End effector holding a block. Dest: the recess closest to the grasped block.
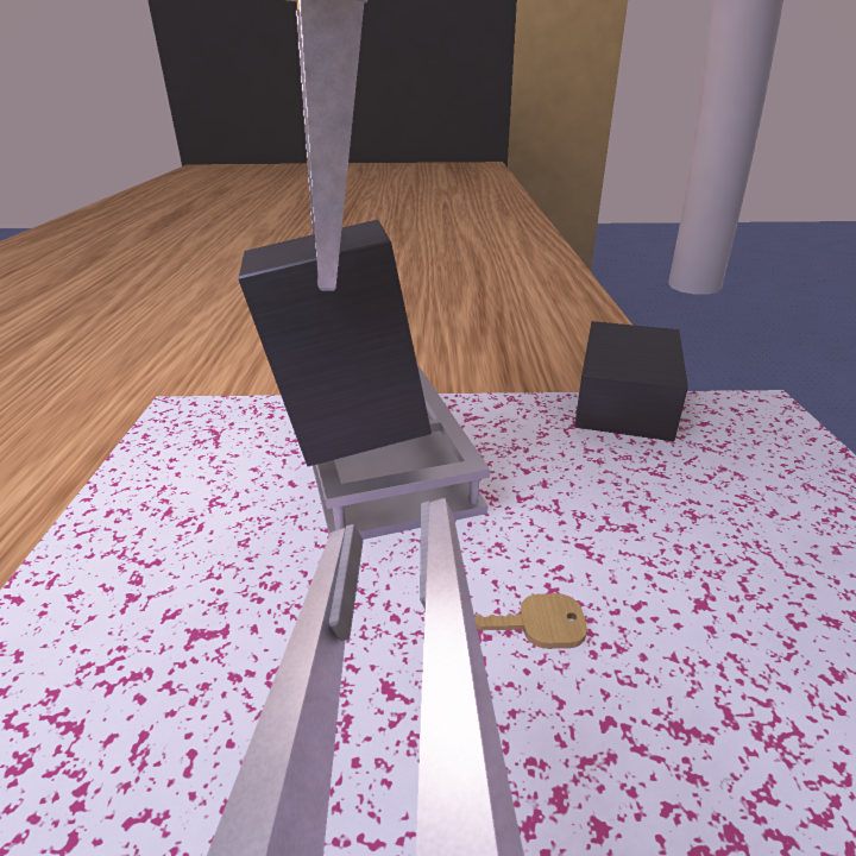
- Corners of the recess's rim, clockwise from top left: x=328, y=441, x=440, y=422, x=464, y=461, x=341, y=483
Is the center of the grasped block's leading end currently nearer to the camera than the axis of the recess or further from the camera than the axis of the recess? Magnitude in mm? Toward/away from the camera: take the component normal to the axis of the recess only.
2.4 mm nearer
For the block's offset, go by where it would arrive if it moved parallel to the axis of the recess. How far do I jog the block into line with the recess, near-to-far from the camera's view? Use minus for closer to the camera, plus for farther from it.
+2.4 mm
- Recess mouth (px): x=394, y=450
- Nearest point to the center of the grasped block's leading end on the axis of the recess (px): x=393, y=426
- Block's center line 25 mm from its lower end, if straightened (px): x=362, y=383
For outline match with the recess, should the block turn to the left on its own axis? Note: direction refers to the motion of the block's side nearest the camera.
No
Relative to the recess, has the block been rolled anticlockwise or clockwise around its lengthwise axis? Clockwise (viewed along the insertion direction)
Clockwise
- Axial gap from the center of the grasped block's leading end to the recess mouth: 14.3 mm
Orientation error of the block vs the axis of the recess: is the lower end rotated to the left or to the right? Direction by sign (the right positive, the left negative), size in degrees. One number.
9.8
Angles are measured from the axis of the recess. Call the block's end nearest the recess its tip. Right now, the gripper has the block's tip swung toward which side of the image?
Right
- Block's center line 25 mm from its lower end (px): x=353, y=385
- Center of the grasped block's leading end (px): x=365, y=430
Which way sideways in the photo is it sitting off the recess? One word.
left
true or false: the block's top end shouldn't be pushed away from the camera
false
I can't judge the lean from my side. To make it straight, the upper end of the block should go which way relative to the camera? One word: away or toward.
away
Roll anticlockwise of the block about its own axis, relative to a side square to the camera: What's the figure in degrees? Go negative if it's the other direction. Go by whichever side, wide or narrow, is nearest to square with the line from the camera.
-2.0
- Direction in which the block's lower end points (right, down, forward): [0.17, 0.82, 0.55]
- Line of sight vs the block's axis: 57.8°
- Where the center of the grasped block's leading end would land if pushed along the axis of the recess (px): x=367, y=455
